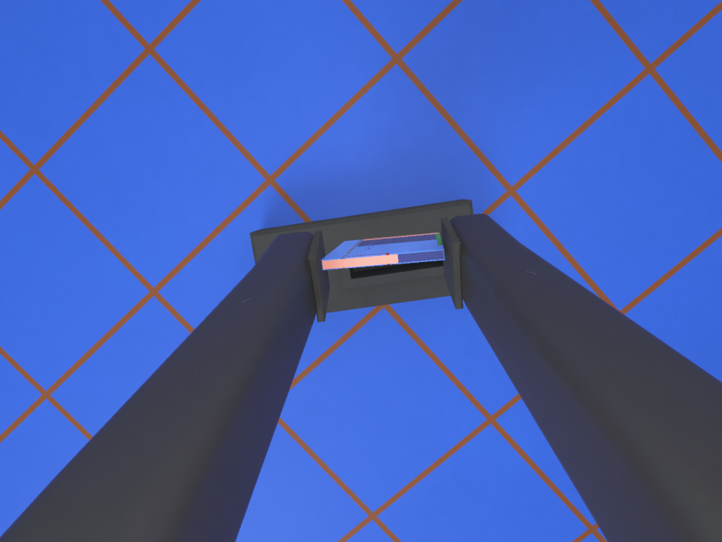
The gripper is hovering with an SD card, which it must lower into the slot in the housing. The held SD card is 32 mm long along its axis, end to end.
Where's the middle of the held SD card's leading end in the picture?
[391, 240]

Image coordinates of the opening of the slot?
[396, 266]

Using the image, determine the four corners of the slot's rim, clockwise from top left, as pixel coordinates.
[349, 266], [442, 253], [444, 265], [351, 279]

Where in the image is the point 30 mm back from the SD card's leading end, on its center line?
[382, 258]

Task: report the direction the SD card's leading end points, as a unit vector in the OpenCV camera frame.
[0.12, -0.17, 0.98]

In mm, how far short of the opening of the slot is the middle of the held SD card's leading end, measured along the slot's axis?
Hard to tell from nearly end-on: roughly 3 to 18 mm. A look from the side would help.

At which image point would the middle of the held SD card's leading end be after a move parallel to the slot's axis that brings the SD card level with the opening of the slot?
[391, 238]

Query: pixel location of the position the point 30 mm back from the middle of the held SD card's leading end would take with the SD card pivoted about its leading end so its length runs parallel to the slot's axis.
[395, 255]

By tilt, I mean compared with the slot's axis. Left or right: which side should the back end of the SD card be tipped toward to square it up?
Right

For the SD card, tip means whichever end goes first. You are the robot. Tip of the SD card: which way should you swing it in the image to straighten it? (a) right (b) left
b

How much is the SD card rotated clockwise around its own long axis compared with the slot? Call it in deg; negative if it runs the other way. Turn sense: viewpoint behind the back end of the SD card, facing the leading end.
2.5

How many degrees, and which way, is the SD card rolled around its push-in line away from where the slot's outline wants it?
2.5° clockwise.

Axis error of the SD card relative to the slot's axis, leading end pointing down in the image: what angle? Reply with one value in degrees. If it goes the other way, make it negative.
-1.1

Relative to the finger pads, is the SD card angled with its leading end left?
No

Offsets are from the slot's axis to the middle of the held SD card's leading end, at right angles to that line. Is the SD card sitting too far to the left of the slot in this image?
Yes

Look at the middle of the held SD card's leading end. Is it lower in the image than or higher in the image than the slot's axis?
Higher

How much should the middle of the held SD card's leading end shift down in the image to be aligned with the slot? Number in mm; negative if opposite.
7.5
